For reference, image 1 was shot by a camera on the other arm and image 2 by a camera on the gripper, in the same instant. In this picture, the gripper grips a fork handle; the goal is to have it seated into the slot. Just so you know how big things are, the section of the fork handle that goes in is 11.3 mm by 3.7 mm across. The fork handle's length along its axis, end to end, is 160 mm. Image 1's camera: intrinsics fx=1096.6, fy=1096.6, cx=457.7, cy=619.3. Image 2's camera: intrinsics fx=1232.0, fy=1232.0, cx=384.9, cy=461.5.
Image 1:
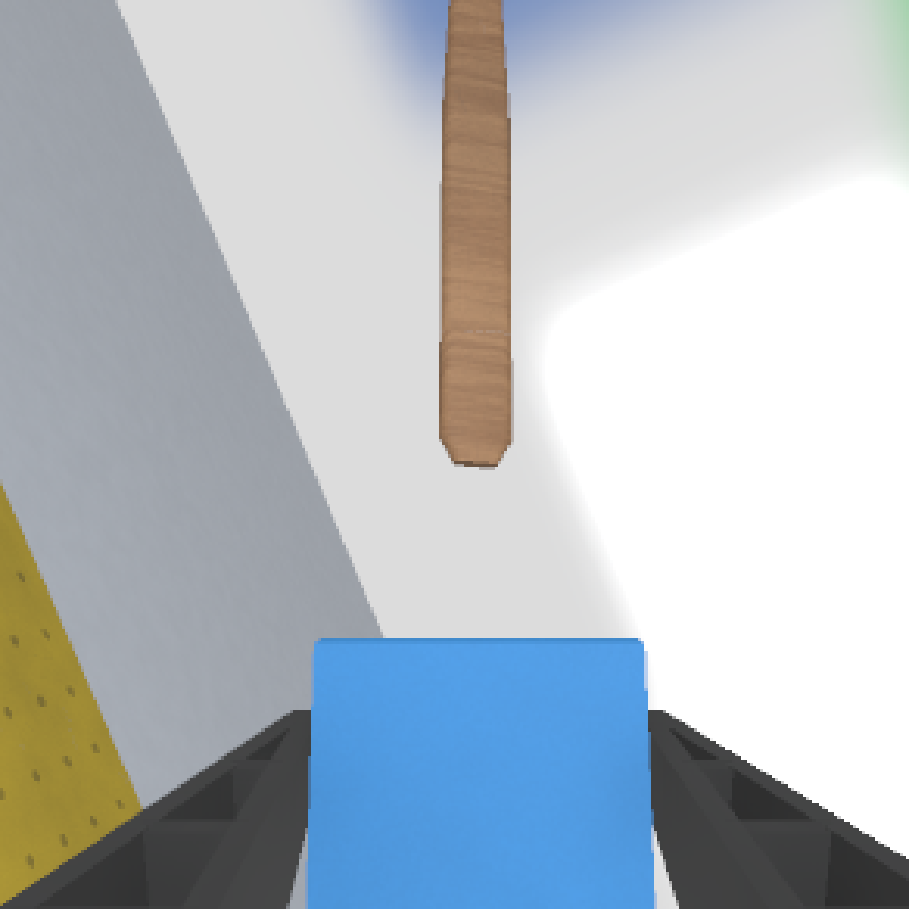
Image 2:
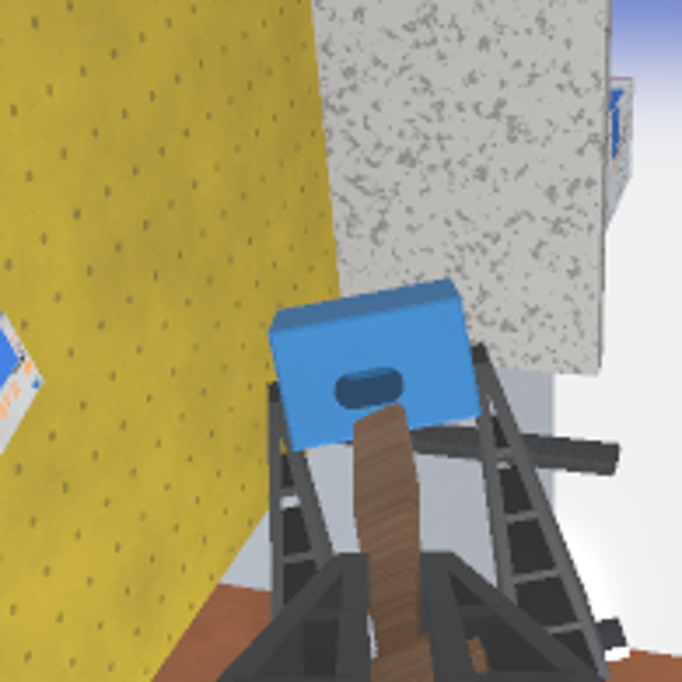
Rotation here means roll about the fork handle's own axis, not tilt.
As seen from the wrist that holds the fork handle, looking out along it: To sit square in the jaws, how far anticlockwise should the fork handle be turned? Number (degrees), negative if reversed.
-24
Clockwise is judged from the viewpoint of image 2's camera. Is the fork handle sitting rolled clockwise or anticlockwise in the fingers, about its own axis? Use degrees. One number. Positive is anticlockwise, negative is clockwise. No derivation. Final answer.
24
